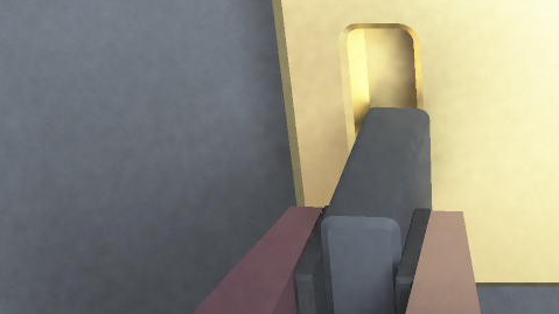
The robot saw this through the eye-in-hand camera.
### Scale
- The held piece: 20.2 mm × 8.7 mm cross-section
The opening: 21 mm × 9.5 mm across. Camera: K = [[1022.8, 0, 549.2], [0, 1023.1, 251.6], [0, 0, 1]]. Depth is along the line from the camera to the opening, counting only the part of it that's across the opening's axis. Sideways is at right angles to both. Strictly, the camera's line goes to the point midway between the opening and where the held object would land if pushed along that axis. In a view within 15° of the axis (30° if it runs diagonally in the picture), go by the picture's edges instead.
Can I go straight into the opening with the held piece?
No. Swing the held piece's rear end 2° toward the camera, pivoting on its tip. Move the held piece 5.8 mm left and 5.2 mm toward the camera. Then guide it straight in.

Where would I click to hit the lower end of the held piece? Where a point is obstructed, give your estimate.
(400, 172)

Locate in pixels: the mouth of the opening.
(383, 101)

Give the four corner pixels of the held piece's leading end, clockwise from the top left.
(373, 110), (423, 112), (426, 230), (379, 228)

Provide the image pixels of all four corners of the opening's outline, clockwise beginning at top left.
(344, 30), (412, 30), (419, 168), (356, 167)

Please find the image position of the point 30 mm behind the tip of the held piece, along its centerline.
(367, 285)

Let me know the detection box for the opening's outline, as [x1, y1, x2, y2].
[344, 30, 419, 168]

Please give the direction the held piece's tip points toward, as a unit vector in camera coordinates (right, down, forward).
[0.00, -0.50, 0.87]

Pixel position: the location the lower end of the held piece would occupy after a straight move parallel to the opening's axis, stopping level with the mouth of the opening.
(409, 146)

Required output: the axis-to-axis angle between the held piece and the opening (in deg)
2°
